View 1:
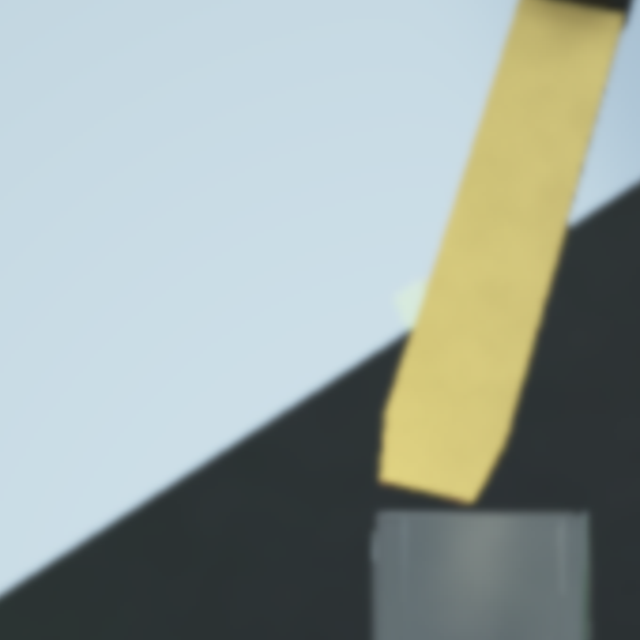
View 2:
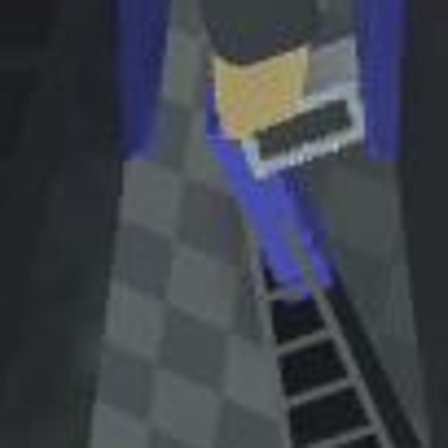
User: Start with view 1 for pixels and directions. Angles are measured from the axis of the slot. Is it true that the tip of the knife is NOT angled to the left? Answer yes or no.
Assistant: no
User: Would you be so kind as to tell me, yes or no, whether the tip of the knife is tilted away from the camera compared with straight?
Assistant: No
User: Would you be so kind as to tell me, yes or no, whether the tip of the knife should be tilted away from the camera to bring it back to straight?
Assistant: Yes
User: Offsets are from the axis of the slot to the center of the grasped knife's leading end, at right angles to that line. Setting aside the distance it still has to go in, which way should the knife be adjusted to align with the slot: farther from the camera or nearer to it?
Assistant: Nearer
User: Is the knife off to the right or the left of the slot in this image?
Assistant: The left
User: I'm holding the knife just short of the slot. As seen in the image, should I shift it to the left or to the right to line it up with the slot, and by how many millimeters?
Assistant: To the right, 5.9 mm
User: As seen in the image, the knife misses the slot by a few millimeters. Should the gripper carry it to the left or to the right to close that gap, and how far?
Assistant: To the right, 5.9 mm
